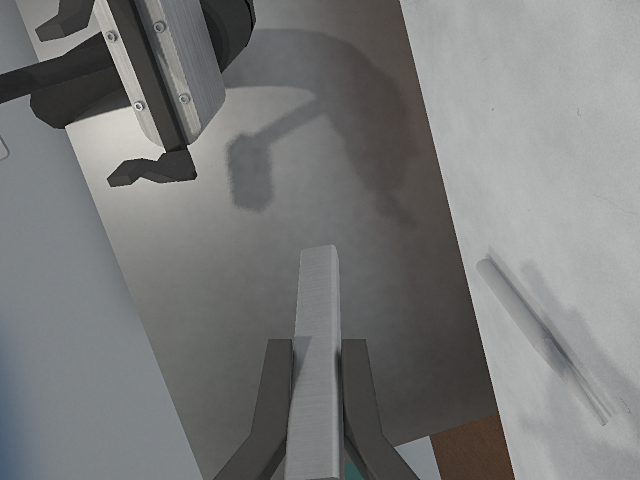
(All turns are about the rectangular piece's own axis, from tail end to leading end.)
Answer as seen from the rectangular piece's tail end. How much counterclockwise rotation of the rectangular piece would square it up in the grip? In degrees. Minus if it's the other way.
-13
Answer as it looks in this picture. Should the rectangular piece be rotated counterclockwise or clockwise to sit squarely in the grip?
Clockwise
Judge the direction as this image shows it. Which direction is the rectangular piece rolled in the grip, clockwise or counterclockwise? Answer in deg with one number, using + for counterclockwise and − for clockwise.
13
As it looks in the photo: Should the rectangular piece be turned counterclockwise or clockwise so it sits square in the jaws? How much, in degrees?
13 degrees clockwise
